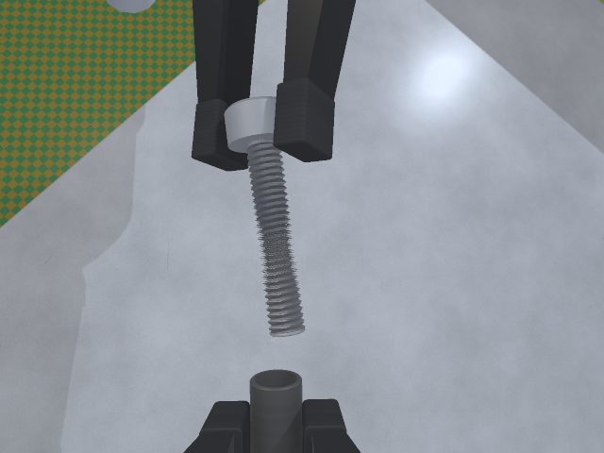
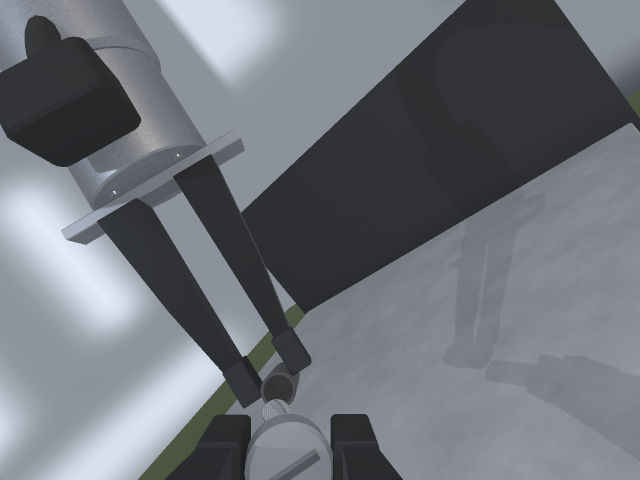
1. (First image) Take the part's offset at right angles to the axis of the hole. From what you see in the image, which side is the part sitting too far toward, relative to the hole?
The right
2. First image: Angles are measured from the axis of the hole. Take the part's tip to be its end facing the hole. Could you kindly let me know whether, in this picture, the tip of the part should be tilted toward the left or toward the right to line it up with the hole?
The tip should be tilted toward the left.
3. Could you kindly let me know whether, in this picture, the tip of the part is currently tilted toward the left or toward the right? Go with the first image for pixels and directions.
The tip is tilted toward the right.
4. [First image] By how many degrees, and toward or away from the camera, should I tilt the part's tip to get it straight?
4 degrees, away from the camera.
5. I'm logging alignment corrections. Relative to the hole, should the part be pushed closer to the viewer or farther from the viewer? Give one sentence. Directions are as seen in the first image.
It should be pushed closer to the viewer.
